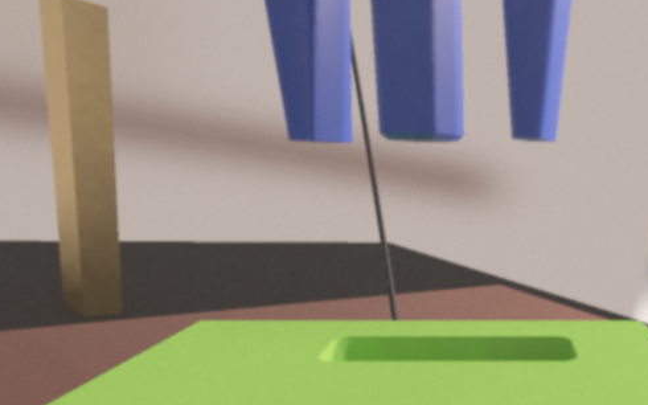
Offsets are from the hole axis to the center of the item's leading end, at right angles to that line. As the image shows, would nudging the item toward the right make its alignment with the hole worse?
No

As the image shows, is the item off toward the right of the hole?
No

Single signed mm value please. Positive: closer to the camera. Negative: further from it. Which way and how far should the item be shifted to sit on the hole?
-3

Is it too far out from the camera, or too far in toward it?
Too far in toward the camera, 3 mm.

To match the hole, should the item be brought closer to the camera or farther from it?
Farther
